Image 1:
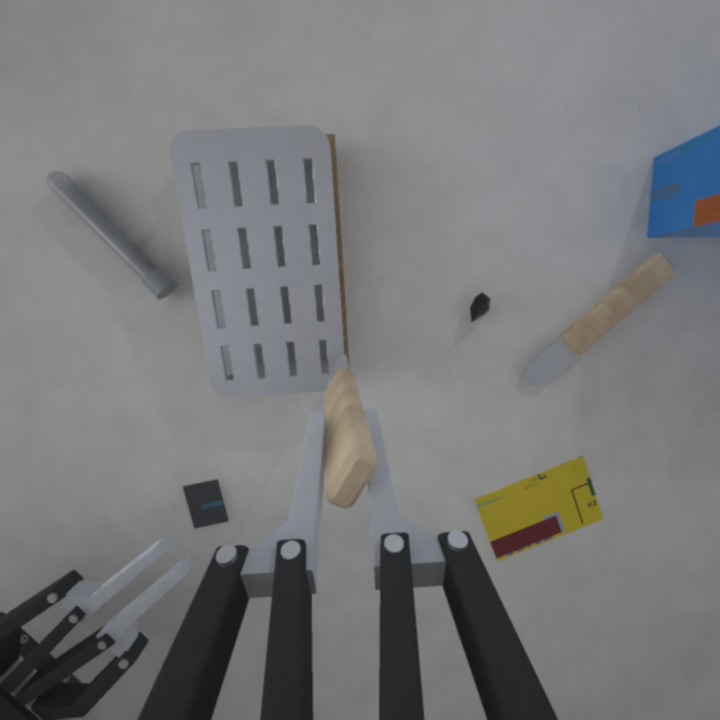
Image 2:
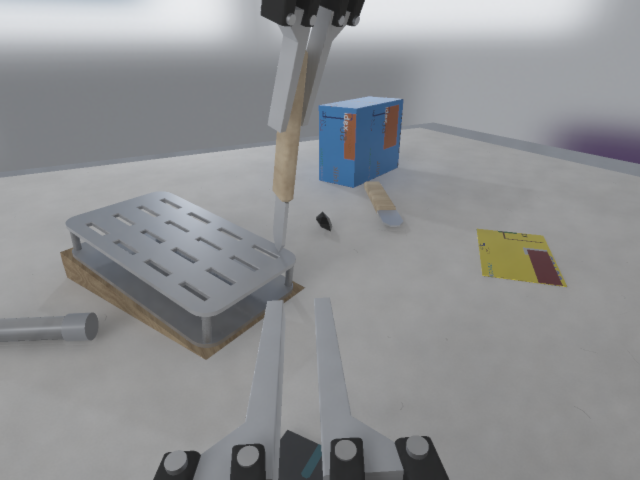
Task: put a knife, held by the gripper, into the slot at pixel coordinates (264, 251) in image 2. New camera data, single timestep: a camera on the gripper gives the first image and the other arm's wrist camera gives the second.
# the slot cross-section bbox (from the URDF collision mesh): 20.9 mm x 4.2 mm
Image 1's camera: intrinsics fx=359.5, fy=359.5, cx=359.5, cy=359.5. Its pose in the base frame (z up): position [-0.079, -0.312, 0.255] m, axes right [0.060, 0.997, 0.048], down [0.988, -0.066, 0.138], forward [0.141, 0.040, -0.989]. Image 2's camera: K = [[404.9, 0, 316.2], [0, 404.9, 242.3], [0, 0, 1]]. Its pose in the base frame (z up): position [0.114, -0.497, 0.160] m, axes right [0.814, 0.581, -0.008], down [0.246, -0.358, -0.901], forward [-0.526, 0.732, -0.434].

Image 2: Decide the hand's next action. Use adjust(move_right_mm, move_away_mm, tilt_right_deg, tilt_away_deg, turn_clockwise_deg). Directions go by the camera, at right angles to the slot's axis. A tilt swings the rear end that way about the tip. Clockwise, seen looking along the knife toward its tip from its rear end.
adjust(-8.3, -2.3, -1, -2, -32)

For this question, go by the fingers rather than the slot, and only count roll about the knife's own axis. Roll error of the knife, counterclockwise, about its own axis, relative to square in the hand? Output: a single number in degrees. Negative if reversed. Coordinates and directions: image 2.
-32
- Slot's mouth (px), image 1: (323, 357)
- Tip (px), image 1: (336, 364)
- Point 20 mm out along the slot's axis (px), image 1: (322, 367)
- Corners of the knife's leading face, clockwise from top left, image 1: (338, 358), (340, 359), (334, 370), (332, 369)
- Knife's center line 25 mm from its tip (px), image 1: (338, 377)
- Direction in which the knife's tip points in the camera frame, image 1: [-0.10, -0.26, 0.96]
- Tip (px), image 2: (277, 249)
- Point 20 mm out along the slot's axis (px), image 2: (266, 224)
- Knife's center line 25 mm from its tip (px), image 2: (280, 214)
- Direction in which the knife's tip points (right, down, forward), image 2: [-0.12, 0.88, 0.46]
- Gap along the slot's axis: 1.0 mm
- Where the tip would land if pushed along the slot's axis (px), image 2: (277, 250)
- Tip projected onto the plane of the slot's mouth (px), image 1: (336, 364)

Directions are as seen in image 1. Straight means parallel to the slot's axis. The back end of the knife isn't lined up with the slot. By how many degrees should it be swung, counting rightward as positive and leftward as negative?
-2°
